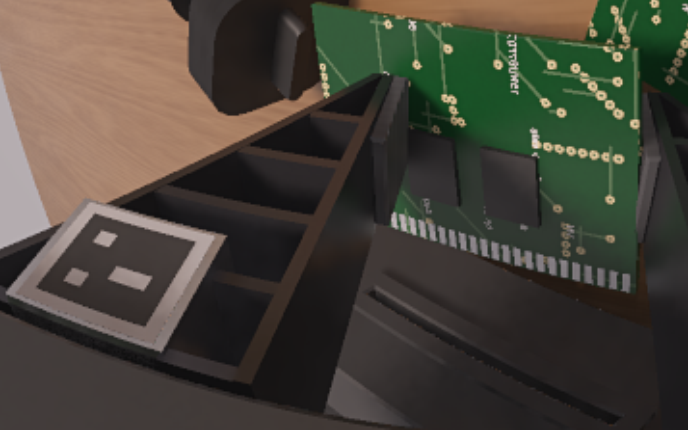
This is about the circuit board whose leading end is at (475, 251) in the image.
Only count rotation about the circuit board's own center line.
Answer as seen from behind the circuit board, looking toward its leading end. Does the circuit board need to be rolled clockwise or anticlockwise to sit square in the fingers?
anticlockwise
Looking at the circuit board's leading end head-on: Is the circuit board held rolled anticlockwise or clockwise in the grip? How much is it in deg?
anticlockwise, 26°
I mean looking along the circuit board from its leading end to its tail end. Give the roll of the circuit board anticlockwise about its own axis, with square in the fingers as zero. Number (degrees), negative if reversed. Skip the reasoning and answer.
+26
